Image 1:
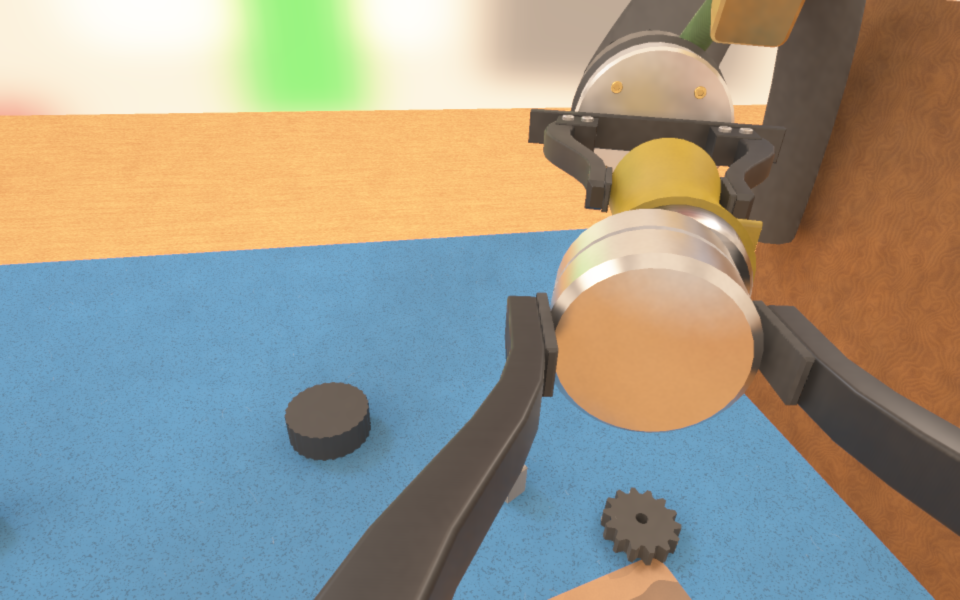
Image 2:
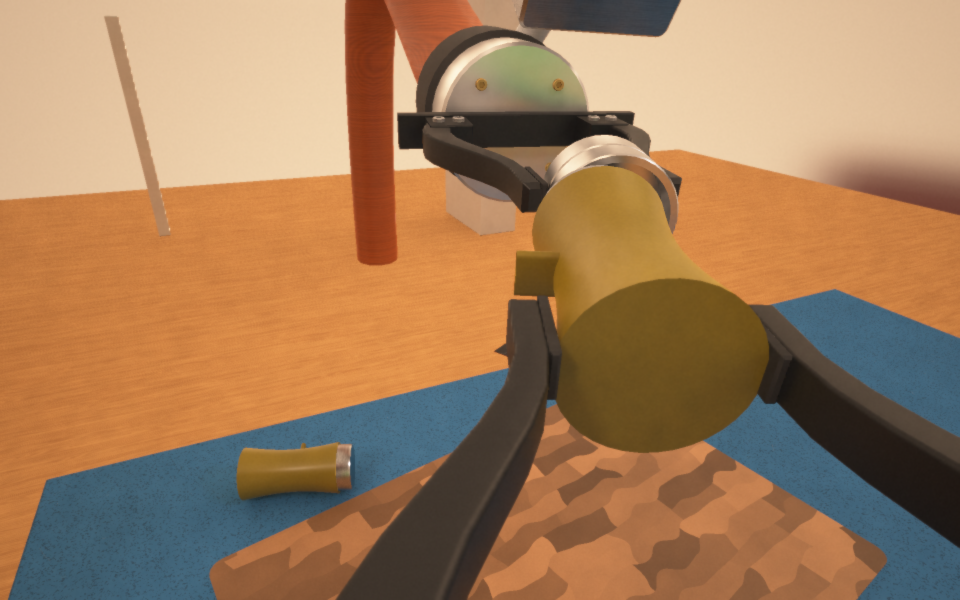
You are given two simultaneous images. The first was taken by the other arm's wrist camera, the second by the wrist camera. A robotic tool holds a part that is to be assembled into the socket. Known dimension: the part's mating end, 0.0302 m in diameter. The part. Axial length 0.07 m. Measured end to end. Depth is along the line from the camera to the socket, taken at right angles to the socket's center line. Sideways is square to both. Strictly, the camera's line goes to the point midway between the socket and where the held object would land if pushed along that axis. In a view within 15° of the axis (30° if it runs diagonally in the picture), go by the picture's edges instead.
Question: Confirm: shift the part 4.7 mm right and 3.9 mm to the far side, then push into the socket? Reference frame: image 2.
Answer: Yes. It's already straight, so go ahead.
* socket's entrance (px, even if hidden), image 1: (642, 292)
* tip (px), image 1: (673, 289)
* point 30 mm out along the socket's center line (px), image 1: (637, 239)
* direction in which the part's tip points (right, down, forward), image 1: [-0.25, 0.47, -0.85]
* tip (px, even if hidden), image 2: (593, 219)
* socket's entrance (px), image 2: (613, 219)
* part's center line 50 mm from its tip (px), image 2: (632, 312)
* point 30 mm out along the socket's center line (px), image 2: (642, 266)
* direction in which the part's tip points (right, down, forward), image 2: [0.03, -0.49, 0.87]
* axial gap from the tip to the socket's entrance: 2.3 mm
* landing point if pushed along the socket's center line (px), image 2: (591, 216)
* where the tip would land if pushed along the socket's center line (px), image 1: (674, 294)

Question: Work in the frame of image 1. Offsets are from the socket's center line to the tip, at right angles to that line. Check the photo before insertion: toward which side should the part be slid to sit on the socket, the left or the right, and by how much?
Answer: The left, 5.9 mm
